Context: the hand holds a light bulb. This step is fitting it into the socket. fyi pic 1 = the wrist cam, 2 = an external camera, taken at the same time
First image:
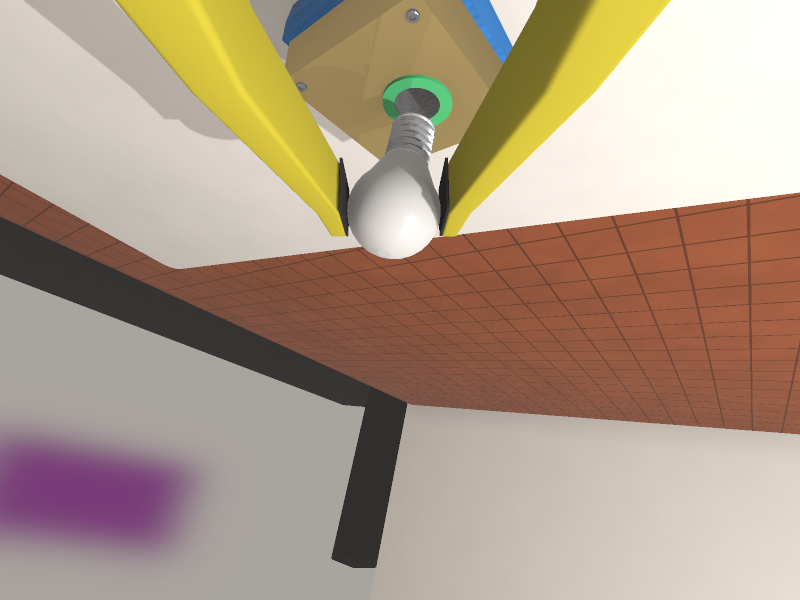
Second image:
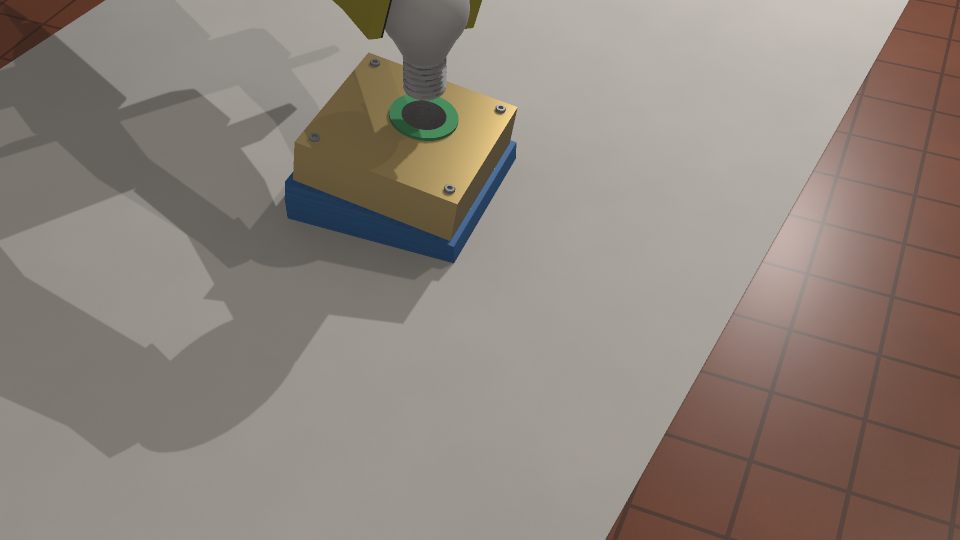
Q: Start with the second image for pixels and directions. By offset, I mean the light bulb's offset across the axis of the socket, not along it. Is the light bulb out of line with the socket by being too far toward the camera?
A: No
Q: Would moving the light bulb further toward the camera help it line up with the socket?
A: Yes
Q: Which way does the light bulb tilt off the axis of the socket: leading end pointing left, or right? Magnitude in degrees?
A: right, 6.6°
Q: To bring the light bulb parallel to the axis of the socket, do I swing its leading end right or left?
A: left
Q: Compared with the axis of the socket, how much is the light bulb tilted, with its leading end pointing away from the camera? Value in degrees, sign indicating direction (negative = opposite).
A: 1.0
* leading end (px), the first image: [414, 127]
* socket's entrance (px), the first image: [417, 104]
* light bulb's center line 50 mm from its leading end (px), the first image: [386, 244]
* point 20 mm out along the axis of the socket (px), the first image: [412, 149]
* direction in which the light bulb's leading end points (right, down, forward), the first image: [0.21, -0.93, 0.30]
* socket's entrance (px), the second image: [424, 115]
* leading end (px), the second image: [424, 87]
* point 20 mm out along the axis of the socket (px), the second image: [429, 74]
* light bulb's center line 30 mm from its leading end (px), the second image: [424, 23]
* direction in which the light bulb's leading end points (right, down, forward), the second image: [-0.03, 0.68, 0.74]
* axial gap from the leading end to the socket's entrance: 12.0 mm
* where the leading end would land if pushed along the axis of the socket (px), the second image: [421, 111]
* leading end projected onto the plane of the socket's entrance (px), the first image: [417, 101]
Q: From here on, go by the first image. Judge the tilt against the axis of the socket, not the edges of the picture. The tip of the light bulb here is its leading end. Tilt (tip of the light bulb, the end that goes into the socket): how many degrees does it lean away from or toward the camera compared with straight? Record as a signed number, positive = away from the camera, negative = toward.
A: 2.6°
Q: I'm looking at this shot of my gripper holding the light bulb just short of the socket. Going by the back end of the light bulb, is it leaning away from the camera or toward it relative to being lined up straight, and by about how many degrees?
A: Toward the camera, 2.6°
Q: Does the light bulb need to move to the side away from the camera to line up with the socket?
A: Yes
